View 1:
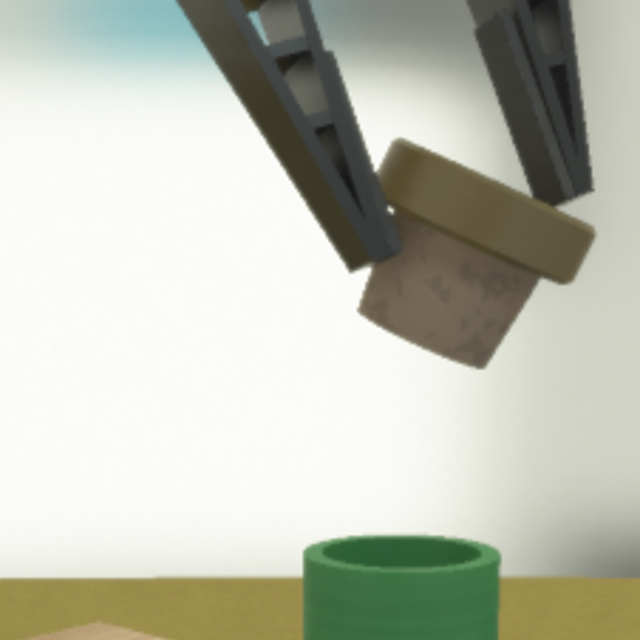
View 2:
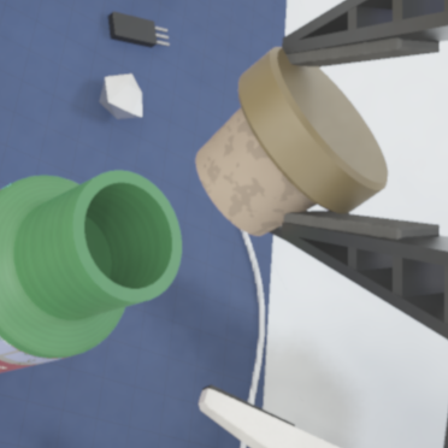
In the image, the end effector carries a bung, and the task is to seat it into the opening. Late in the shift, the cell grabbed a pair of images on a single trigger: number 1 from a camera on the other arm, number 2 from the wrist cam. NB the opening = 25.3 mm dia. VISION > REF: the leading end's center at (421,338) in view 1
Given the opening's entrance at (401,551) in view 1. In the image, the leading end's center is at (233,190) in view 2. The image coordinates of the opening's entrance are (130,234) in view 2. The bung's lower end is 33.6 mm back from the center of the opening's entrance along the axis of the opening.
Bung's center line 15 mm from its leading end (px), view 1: (463,250)
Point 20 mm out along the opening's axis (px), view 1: (404,425)
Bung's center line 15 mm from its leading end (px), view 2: (288,148)
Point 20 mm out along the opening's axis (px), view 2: (184,213)
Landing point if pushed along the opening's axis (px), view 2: (136,228)
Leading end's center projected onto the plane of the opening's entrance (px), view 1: (414,553)
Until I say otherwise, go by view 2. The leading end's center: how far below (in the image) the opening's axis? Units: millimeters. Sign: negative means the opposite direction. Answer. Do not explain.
-0.7
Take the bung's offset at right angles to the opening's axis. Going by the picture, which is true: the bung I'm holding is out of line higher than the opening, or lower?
higher
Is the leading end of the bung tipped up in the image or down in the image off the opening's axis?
Down
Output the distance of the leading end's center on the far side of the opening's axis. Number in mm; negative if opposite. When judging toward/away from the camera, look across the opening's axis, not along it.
2.4
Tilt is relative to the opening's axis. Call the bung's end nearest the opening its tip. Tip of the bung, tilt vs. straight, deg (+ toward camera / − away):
18°
